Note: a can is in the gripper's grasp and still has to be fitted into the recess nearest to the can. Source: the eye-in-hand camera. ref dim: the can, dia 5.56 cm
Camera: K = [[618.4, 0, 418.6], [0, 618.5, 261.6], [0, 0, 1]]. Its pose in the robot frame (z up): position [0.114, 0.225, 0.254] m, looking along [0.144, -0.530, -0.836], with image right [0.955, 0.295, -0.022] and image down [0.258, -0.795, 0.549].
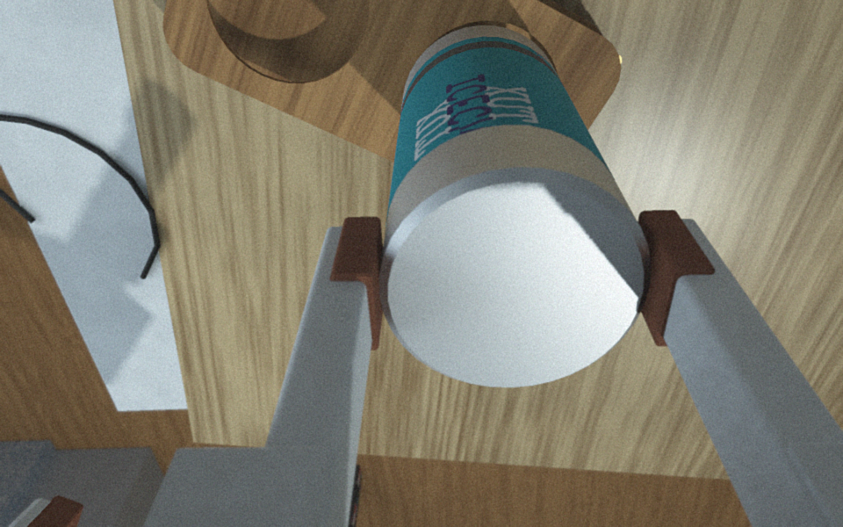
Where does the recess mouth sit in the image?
(483, 100)
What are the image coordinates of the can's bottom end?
(480, 105)
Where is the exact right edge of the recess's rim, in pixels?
(559, 82)
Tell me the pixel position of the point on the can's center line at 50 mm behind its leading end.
(490, 163)
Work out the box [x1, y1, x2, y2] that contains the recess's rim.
[408, 20, 559, 169]
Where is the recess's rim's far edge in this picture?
(496, 167)
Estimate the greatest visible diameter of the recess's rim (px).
154 px
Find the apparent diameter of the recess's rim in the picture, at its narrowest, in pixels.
145 px
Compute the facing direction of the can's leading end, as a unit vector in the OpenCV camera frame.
[0.02, -0.55, 0.83]
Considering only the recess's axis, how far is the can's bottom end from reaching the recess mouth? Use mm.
14 mm
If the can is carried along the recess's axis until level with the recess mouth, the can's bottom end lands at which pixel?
(478, 92)
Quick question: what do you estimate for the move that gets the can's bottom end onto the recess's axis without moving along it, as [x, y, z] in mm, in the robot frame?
[2.9, -2.1, 0.0]
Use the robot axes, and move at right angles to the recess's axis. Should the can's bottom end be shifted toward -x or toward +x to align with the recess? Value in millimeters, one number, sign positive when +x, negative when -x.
3
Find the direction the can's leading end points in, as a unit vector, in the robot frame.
[0.00, 0.01, -1.00]
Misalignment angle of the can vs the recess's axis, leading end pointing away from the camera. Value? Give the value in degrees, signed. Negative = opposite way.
0
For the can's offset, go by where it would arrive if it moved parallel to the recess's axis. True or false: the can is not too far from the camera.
True
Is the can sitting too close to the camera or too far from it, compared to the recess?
Too close
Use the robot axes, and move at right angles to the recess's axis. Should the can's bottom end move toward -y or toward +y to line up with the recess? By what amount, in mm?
-y, 2 mm
